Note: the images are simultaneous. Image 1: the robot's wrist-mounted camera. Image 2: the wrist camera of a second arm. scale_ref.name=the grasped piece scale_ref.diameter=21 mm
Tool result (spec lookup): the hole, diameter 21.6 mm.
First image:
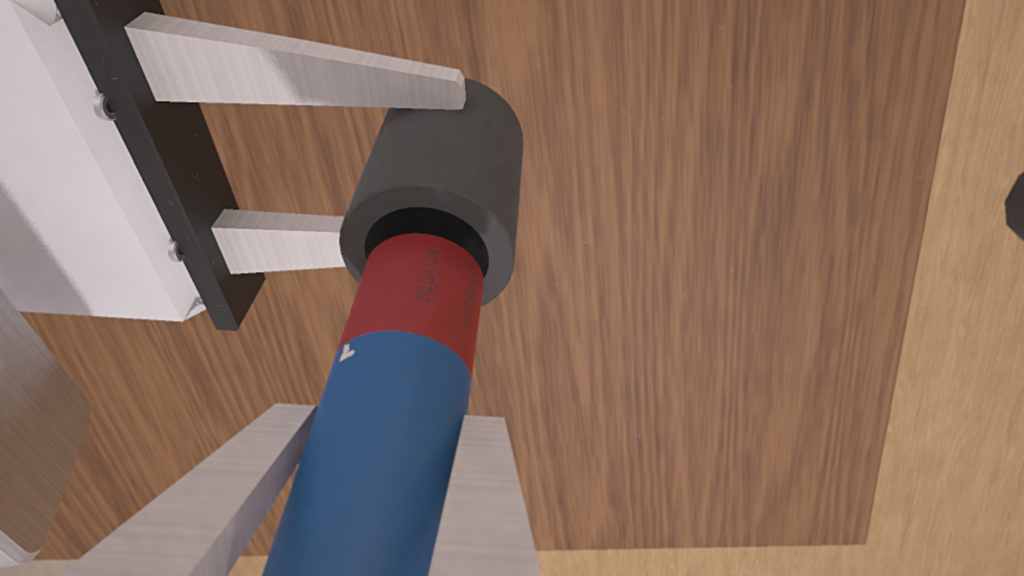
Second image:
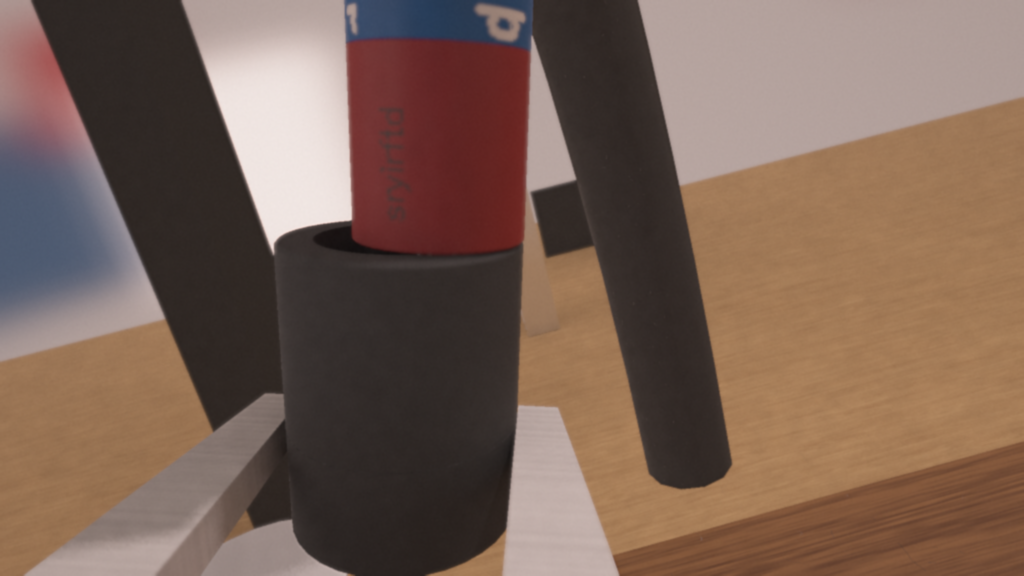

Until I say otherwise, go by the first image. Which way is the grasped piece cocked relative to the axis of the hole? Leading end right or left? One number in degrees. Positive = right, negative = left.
0
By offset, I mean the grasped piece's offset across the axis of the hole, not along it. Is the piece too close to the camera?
No.
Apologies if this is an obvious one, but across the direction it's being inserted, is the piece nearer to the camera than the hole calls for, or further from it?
further
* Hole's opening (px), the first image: (427, 257)
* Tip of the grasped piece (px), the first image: (425, 278)
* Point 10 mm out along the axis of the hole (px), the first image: (417, 297)
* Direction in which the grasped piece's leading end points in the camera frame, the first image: [0.04, -0.69, 0.73]
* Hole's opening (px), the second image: (402, 237)
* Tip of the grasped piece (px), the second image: (439, 238)
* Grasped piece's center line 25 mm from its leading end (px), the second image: (440, 22)
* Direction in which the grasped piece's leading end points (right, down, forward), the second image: [-0.03, 0.97, 0.25]
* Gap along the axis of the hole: 0.1 mm
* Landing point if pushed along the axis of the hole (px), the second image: (439, 239)
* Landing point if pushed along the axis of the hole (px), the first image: (425, 277)
